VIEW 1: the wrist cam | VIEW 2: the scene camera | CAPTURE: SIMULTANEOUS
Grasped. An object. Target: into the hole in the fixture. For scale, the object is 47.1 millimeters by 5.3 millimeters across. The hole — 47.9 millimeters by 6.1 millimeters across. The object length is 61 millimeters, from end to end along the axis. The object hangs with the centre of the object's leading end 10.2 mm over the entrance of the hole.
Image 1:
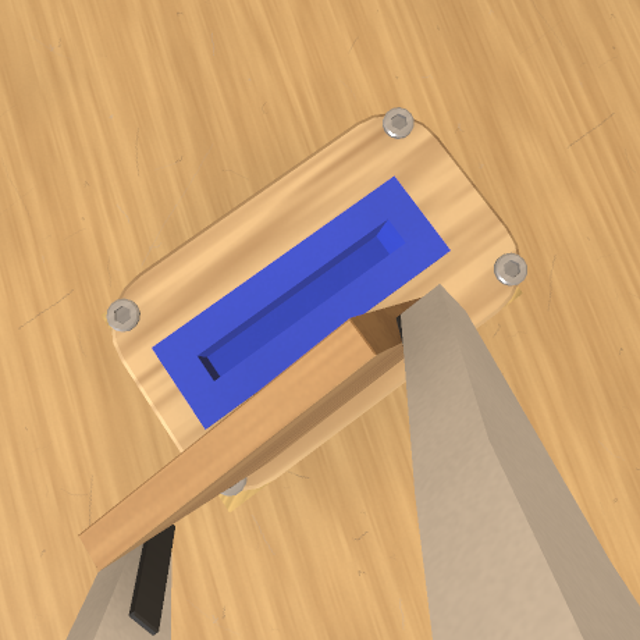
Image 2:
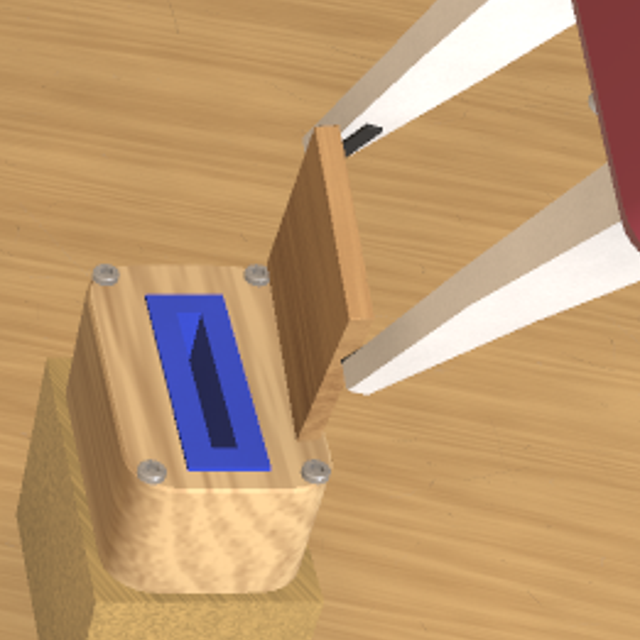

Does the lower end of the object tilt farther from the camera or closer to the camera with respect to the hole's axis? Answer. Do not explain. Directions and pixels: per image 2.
farther

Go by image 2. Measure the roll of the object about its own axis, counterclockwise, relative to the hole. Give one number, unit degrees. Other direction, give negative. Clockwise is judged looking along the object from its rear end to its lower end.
+1.4
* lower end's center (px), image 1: (353, 379)
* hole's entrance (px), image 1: (302, 298)
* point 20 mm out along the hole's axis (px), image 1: (305, 290)
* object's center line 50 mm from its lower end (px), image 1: (251, 432)
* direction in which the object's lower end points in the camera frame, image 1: [0.35, 0.09, 0.93]
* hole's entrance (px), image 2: (206, 378)
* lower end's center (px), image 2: (292, 350)
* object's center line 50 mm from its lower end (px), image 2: (334, 245)
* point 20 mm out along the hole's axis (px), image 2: (223, 314)
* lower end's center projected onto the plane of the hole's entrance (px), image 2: (282, 382)
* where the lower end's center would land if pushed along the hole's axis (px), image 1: (349, 378)

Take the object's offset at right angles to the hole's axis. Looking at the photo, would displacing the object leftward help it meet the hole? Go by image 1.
Yes

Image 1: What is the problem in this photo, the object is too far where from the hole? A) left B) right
B
